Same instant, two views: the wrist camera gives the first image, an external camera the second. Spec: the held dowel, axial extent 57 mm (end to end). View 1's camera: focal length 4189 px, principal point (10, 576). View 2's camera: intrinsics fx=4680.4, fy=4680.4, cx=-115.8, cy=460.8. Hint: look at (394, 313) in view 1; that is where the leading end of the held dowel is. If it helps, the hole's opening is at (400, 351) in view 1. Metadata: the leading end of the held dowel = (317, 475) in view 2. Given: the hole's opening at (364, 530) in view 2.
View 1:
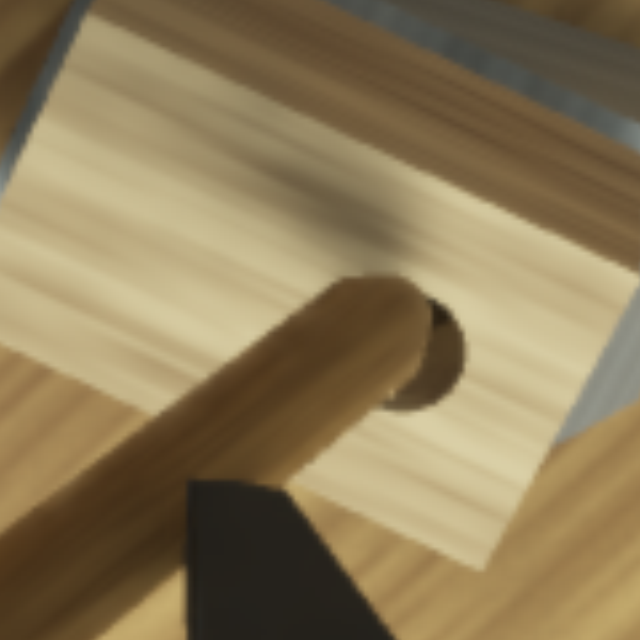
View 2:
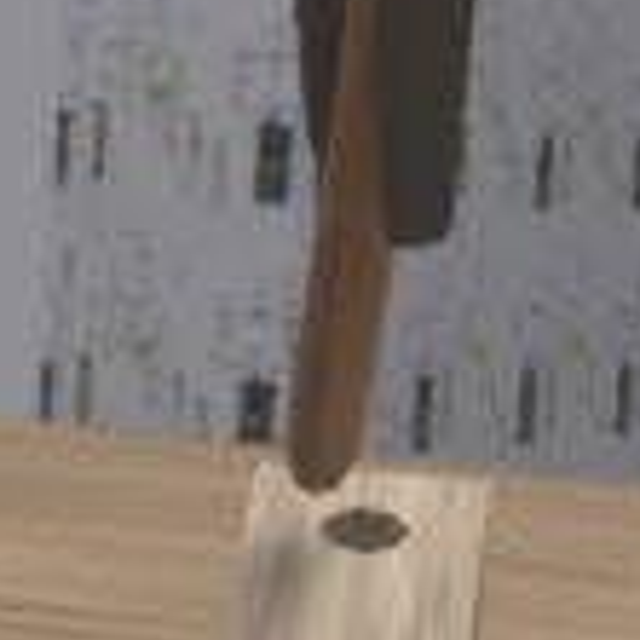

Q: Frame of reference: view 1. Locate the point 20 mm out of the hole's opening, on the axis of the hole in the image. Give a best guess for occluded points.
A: (363, 498)

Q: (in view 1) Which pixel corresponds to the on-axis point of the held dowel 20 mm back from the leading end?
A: (229, 443)

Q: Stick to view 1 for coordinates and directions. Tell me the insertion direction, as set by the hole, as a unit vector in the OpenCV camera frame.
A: [0.17, -0.39, 0.90]

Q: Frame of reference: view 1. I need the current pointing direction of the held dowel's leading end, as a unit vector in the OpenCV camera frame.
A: [0.45, -0.35, 0.82]

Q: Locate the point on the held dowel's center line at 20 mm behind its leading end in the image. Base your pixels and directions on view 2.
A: (347, 288)

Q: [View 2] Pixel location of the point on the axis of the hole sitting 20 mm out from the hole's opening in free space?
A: (374, 300)

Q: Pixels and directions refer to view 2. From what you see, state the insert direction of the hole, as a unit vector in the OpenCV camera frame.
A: [0.01, 0.87, 0.49]

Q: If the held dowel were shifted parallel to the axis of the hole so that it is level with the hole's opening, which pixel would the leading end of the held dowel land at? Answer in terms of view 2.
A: (315, 536)

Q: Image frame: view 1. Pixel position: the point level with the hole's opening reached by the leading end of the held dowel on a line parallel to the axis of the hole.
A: (403, 277)

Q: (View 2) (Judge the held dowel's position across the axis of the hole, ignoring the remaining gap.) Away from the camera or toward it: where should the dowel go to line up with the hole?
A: Away from it

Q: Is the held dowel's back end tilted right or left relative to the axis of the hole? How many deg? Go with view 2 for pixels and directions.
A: 5 degrees right

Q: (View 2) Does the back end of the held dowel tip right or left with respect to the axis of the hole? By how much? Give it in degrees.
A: 5 degrees right

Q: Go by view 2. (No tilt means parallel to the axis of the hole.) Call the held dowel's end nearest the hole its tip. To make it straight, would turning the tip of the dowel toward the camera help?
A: Yes

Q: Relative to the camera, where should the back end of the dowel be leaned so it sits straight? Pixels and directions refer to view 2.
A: Away from the camera

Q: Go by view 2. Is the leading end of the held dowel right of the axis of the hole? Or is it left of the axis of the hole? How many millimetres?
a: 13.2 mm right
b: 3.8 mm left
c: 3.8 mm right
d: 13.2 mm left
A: b
